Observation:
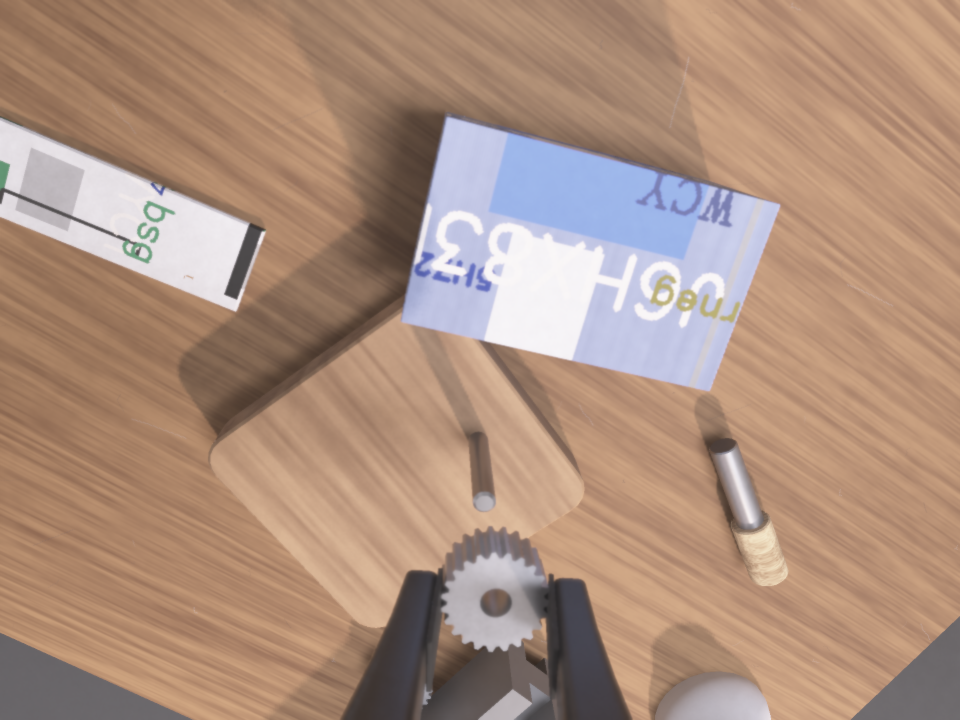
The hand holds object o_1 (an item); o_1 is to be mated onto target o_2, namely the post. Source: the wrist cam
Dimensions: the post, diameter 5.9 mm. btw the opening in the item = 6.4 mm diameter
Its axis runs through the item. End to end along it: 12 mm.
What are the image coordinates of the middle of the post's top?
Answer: (484, 503)
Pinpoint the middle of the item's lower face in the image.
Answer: (492, 572)
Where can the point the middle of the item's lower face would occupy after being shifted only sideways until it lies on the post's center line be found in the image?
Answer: (491, 576)
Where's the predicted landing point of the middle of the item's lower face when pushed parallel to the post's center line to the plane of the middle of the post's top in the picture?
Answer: (484, 499)
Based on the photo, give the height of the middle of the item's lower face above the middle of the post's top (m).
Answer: 0.0300 m
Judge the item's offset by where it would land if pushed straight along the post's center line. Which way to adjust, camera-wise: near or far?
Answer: Far.
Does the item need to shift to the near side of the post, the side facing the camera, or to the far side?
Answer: far
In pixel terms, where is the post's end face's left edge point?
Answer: (475, 504)
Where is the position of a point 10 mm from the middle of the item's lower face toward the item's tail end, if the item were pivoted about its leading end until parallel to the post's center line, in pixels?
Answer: (495, 603)
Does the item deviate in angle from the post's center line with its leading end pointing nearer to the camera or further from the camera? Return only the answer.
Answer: further
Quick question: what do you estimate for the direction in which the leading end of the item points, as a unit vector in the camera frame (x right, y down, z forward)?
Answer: [-0.05, -0.22, 0.97]
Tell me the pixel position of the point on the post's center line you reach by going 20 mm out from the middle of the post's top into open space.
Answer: (489, 549)
